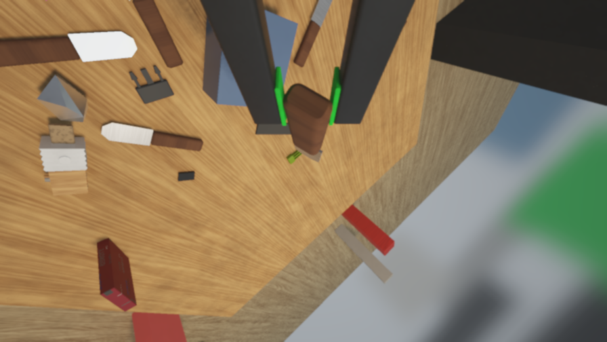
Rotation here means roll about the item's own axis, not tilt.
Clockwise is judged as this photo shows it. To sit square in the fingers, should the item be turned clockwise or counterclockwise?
counterclockwise
